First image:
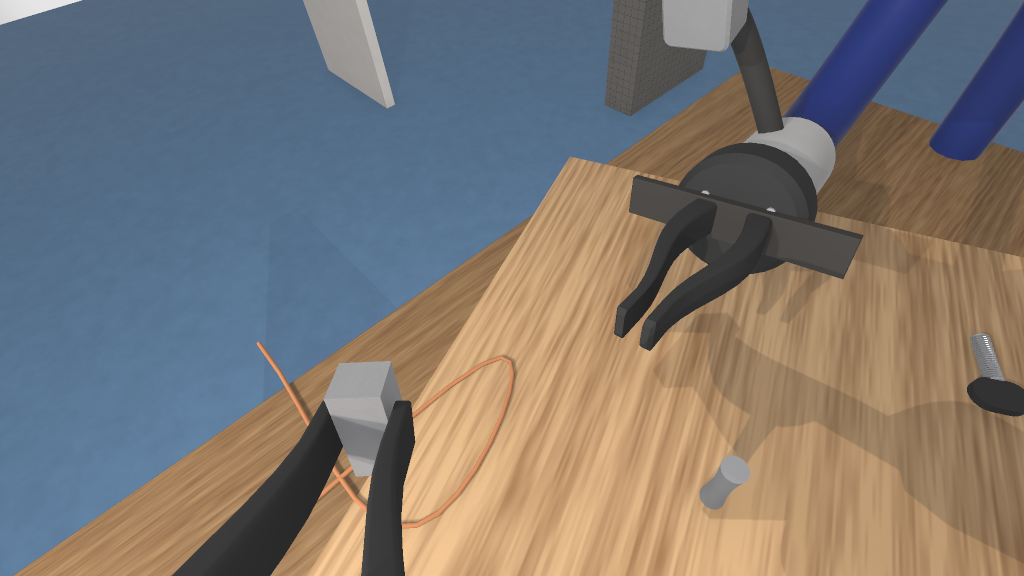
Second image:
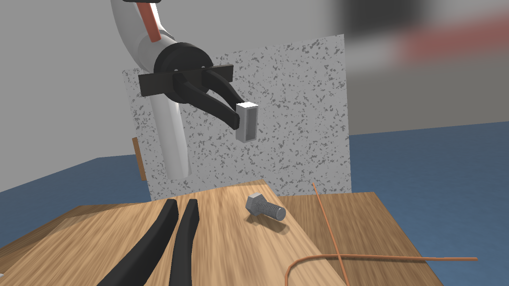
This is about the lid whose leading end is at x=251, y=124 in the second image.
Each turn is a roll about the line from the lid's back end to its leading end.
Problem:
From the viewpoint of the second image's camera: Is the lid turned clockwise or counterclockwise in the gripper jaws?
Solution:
Clockwise
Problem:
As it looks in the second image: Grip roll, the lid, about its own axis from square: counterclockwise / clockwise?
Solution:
Clockwise
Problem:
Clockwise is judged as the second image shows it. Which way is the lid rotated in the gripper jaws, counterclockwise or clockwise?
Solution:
Clockwise
